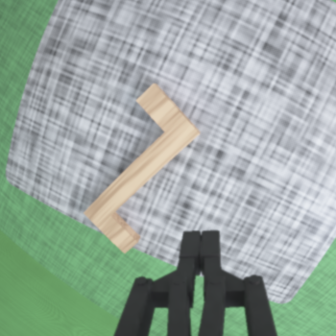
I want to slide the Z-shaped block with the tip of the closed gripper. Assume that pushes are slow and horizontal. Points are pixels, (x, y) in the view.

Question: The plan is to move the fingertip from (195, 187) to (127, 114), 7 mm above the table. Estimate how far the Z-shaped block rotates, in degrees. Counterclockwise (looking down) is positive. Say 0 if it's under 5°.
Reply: 39
